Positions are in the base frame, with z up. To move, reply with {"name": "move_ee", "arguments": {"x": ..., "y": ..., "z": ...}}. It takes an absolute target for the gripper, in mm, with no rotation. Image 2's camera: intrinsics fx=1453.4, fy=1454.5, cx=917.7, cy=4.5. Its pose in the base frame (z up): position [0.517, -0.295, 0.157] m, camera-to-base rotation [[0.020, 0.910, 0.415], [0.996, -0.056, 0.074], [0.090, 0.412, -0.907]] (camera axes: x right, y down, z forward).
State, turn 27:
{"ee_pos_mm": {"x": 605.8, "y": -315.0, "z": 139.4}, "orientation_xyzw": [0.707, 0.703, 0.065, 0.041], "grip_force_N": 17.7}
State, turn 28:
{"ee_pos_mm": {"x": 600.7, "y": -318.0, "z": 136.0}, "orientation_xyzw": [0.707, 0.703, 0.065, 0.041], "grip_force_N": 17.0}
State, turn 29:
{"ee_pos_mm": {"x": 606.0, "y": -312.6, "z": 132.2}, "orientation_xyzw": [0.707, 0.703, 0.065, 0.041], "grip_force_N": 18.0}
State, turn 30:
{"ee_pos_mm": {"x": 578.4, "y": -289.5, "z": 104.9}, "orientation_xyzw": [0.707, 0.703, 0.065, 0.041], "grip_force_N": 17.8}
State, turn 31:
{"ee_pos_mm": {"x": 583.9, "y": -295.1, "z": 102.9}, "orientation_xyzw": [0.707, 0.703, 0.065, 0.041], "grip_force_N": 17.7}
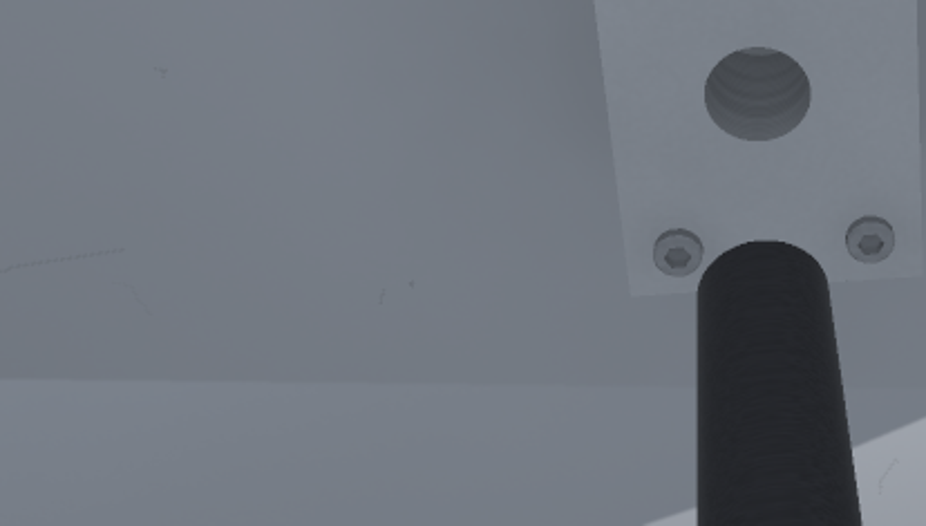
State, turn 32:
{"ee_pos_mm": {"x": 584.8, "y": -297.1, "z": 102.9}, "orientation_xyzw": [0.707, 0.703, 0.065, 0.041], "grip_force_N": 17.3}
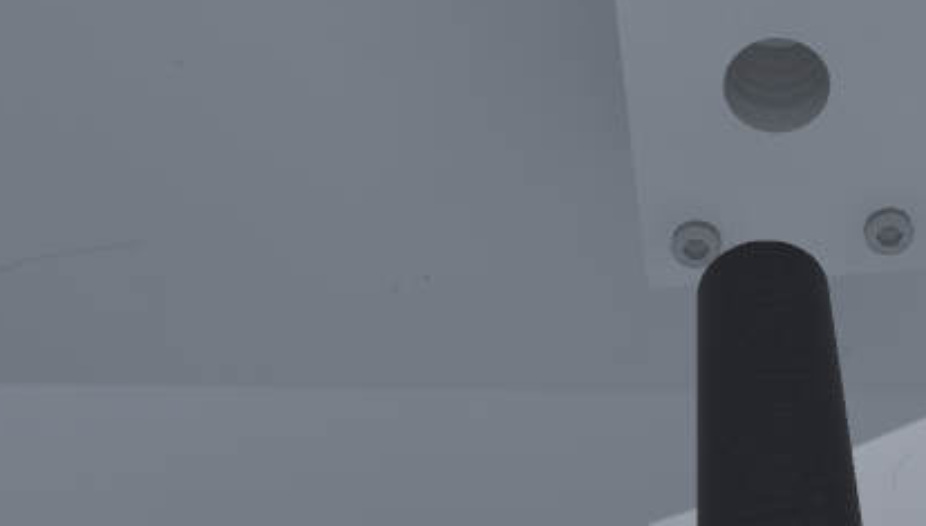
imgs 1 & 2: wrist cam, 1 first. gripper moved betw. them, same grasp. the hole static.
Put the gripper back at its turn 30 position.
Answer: {"name": "move_ee", "arguments": {"x": 578.4, "y": -289.5, "z": 104.9}}
